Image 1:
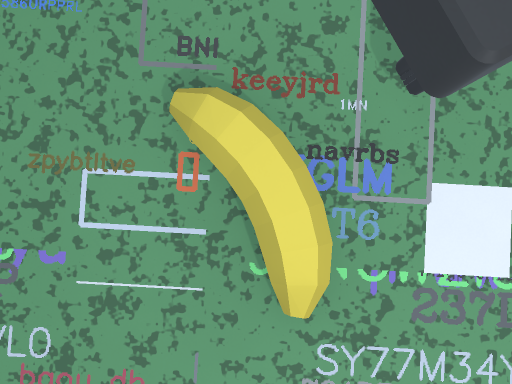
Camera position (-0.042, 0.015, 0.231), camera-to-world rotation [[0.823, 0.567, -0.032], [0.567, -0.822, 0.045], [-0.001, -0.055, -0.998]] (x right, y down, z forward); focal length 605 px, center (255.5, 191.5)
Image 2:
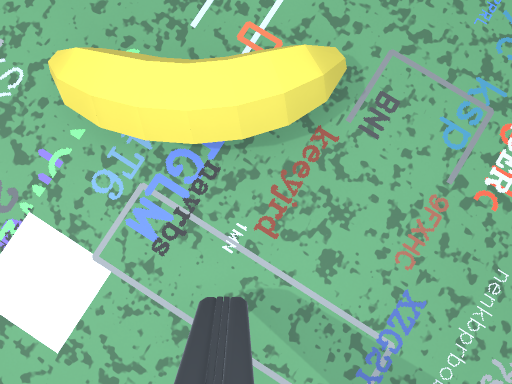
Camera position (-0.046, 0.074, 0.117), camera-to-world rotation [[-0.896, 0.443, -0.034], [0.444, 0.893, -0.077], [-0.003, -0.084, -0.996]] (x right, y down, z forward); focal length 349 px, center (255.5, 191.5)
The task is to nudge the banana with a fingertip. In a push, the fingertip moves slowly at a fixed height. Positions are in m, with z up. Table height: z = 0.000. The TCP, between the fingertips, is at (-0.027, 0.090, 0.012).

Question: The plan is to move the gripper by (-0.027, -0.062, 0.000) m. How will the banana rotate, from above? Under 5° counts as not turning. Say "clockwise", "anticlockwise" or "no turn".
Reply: anticlockwise

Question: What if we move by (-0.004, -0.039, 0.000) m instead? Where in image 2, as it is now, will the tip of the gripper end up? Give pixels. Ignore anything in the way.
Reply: (178, 176)

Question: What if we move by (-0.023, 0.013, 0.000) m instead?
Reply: (314, 305)
